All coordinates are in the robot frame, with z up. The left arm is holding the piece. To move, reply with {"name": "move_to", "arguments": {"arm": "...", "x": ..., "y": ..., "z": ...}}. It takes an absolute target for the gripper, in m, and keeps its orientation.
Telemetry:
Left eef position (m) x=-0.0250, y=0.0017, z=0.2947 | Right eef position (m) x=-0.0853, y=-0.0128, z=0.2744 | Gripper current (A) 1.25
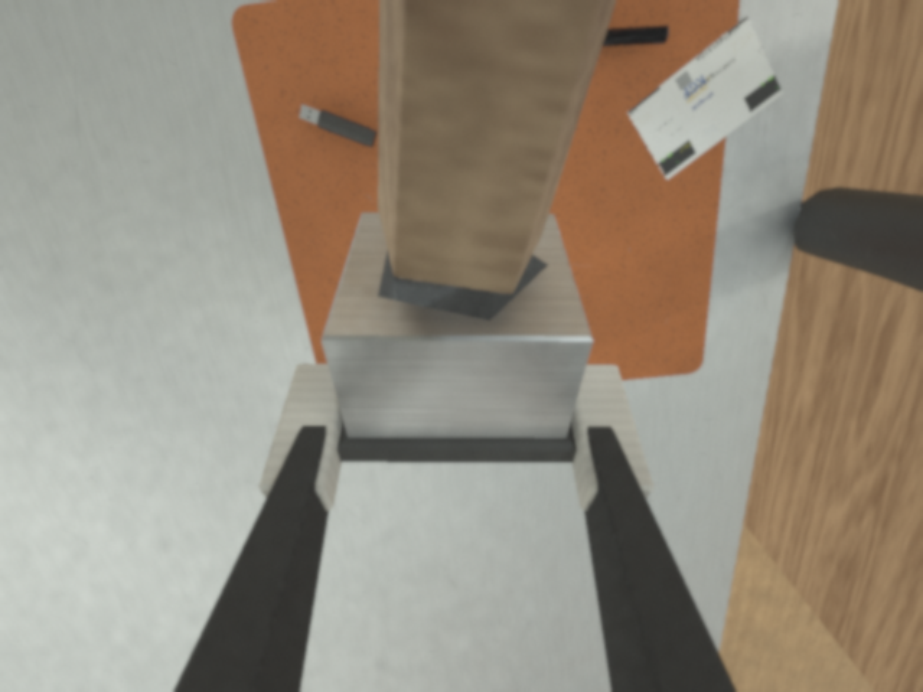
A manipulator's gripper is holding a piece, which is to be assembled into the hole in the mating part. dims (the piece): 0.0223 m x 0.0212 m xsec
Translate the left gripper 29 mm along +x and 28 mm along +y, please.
{"name": "move_to", "arguments": {"arm": "left", "x": 0.0040, "y": 0.0297, "z": 0.2947}}
